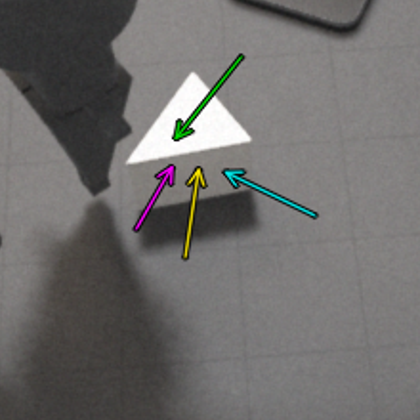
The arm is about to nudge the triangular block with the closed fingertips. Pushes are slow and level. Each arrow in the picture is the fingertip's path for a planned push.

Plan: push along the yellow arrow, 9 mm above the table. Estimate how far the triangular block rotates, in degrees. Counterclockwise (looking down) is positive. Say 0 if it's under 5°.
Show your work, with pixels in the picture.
The push goes from (185, 257) to (198, 169).
In the picture, it goes mostly up.
The center of mass is at (193, 149). Projected to the push's height, it's at (195, 164).
The push's line passes through the center of mass.
Pushing up, through the center of mass, slides it with almost no turn.
Answer: 0
